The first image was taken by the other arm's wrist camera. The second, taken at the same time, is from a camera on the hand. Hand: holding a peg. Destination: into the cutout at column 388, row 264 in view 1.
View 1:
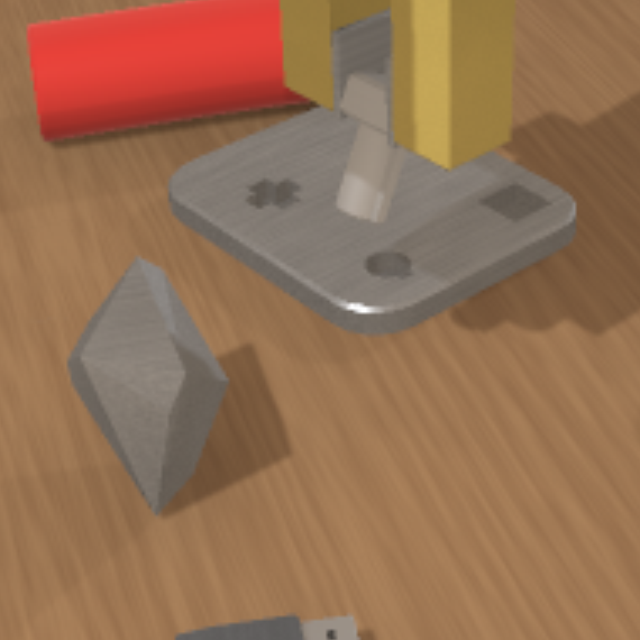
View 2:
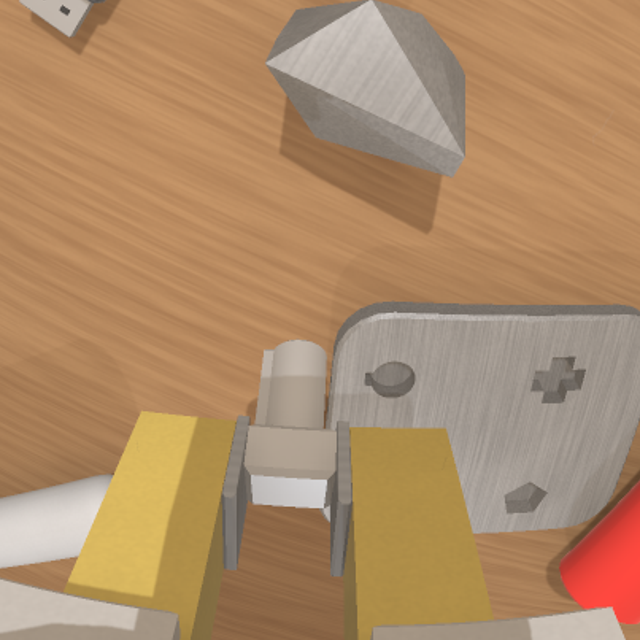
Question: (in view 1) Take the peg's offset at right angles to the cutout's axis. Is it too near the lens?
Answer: Yes

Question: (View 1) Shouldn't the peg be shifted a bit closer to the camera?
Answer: No

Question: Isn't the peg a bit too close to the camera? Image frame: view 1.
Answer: Yes

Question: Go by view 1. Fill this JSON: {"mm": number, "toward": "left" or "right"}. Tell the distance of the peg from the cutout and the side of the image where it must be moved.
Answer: {"mm": 6, "toward": "right"}

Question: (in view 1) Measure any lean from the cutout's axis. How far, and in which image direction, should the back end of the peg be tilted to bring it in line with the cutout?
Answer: 17.9° to the left

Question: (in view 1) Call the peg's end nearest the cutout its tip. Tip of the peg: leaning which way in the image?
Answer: Left

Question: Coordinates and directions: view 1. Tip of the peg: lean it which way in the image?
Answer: Right

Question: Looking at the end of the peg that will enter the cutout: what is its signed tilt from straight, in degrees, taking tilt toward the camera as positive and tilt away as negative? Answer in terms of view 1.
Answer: 15.5°
